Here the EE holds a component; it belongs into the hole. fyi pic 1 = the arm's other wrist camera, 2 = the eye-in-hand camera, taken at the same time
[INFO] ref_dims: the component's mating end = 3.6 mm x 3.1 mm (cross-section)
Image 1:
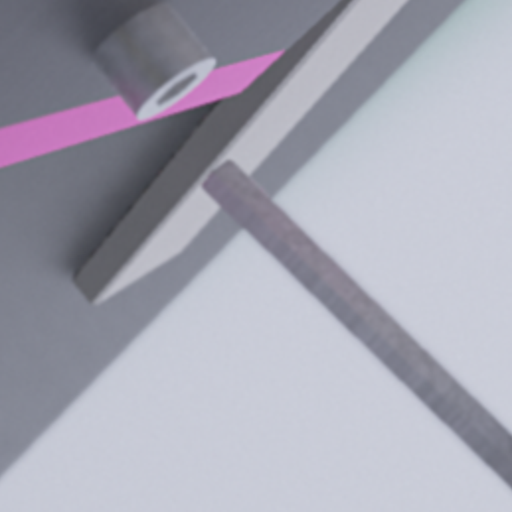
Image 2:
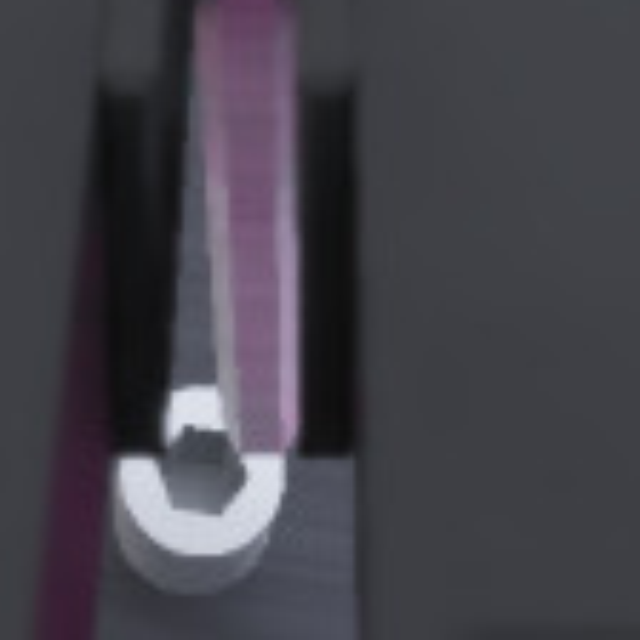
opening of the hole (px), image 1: [176, 89]
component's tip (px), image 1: [216, 173]
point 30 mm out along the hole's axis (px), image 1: [426, 391]
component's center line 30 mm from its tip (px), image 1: [493, 443]
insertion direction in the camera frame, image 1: [-0.62, -0.78, -0.09]
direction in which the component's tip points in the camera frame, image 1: [-0.71, -0.70, -0.05]
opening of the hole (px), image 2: [202, 470]
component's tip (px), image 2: [261, 422]
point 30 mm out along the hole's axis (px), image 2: [274, 182]
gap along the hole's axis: 6.7 mm
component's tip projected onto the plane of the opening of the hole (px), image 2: [246, 476]
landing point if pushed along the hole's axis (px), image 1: [160, 105]
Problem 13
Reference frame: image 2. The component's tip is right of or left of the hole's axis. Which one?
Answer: right
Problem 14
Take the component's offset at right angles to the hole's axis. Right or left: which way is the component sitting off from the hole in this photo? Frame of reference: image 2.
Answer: right
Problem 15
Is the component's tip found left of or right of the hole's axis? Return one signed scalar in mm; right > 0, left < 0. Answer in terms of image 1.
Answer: -1.8
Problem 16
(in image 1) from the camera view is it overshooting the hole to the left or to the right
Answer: to the left
